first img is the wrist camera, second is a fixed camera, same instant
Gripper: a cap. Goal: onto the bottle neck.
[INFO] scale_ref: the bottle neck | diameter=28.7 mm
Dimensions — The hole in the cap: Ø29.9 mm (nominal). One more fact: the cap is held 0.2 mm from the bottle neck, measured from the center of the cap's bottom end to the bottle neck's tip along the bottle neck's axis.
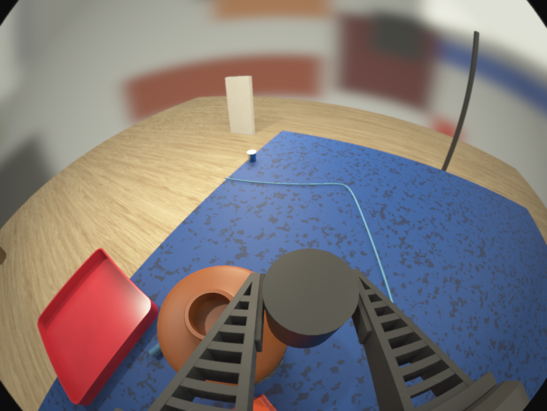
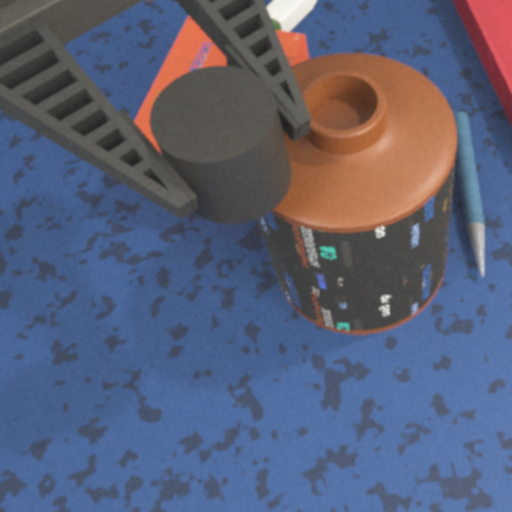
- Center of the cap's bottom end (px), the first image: (302, 313)
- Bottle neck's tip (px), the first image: (210, 313)
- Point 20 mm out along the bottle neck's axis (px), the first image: (197, 297)
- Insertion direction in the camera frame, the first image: [0.02, 0.76, 0.65]
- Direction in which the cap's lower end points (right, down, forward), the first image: [0.02, 0.76, 0.65]
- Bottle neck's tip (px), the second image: (342, 102)
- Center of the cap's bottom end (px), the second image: (236, 178)
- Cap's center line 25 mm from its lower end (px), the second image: (217, 124)
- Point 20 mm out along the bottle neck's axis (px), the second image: (336, 56)
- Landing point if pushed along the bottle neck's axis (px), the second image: (236, 178)
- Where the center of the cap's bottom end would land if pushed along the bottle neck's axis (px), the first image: (302, 314)
